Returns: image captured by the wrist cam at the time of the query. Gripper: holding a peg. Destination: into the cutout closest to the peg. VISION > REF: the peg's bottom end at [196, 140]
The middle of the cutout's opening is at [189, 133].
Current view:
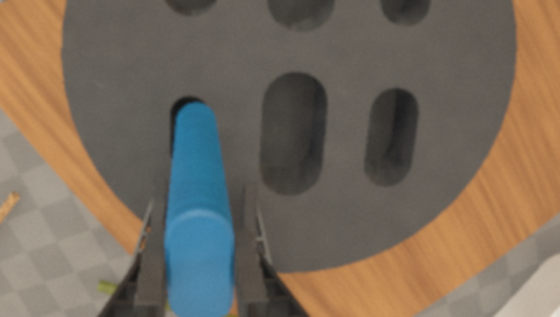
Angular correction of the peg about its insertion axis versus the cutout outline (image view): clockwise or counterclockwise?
clockwise
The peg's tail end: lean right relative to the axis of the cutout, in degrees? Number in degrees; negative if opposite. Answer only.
3
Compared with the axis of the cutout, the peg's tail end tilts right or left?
Right
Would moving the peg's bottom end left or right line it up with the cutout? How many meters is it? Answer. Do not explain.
Left, 0.0042 m
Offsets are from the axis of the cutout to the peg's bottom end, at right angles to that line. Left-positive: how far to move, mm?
4.2 mm
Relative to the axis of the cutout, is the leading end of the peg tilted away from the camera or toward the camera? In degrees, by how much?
Away, 1°
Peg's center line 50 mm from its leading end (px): [197, 179]
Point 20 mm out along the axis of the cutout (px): [186, 147]
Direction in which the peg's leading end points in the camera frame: [-0.02, -0.30, 0.95]
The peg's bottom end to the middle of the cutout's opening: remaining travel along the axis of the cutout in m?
Hard to tell from this far: probably 0.0000 to 0.0200 m. A closer look would help.
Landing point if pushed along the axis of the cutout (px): [197, 138]
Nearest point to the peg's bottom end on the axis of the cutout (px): [188, 135]
